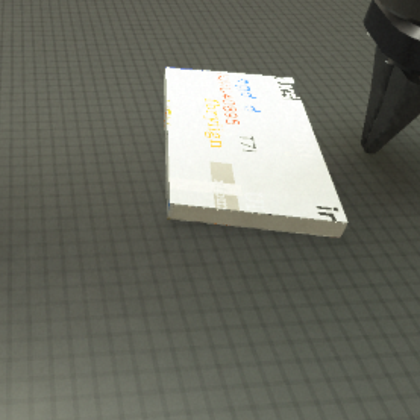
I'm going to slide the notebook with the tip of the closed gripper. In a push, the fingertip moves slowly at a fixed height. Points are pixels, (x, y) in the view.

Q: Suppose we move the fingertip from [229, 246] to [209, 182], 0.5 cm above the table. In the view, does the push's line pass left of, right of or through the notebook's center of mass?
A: Left of it

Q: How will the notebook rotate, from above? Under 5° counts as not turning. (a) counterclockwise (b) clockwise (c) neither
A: b
